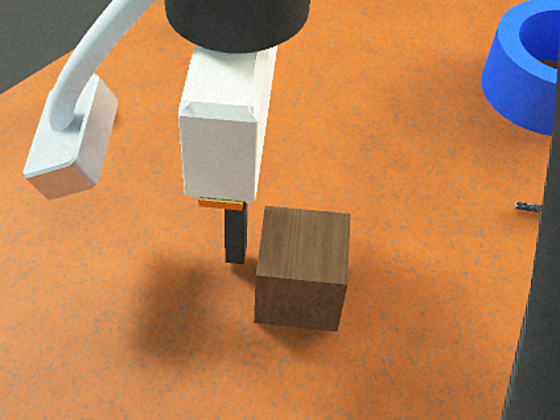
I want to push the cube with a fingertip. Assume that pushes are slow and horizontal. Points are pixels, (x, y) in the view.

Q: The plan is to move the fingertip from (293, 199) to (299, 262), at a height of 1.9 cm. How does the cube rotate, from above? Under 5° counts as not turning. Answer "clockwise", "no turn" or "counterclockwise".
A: no turn

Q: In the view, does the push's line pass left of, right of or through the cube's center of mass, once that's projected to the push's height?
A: Through it
